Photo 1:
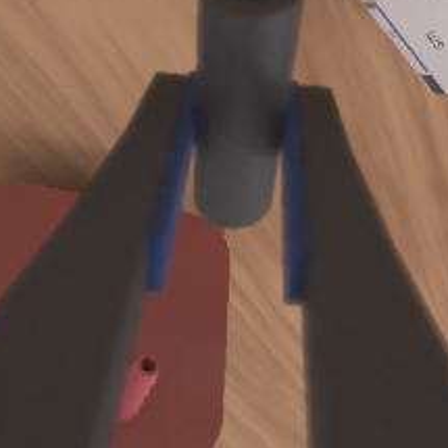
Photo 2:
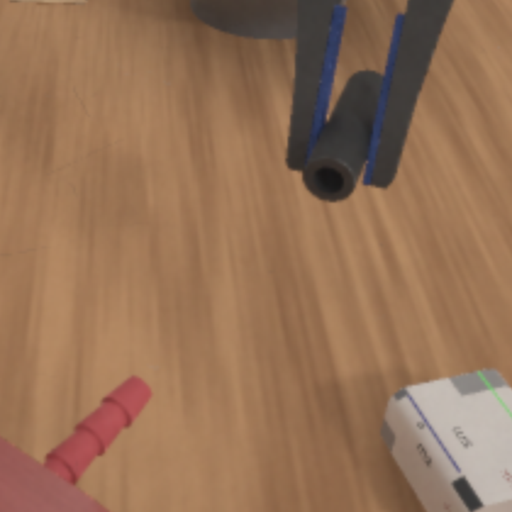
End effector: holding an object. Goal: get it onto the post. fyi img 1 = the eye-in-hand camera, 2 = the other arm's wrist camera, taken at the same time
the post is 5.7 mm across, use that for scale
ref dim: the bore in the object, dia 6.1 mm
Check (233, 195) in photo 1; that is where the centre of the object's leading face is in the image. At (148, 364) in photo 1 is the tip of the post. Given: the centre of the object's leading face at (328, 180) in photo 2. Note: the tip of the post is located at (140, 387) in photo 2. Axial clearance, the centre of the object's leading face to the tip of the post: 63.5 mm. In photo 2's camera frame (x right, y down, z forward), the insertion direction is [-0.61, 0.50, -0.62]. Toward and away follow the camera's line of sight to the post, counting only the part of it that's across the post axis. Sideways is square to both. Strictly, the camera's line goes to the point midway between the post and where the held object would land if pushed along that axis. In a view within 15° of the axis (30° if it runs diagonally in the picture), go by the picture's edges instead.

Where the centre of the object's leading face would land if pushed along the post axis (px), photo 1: (140, 369)

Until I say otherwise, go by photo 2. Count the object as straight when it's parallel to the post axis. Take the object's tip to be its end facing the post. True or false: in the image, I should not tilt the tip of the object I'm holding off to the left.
False

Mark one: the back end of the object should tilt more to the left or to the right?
right
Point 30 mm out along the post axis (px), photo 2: (244, 280)

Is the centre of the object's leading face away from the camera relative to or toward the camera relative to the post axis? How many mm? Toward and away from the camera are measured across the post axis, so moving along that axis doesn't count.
Toward, 0.3 mm
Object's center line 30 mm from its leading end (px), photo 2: (361, 106)
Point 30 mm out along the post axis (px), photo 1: (185, 298)
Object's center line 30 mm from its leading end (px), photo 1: (247, 32)
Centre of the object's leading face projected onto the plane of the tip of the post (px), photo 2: (132, 378)

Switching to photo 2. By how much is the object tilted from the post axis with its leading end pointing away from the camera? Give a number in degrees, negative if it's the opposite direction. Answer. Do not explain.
-6.6

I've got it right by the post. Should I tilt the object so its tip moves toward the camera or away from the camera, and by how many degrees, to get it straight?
Tip away from the camera, 6.6°
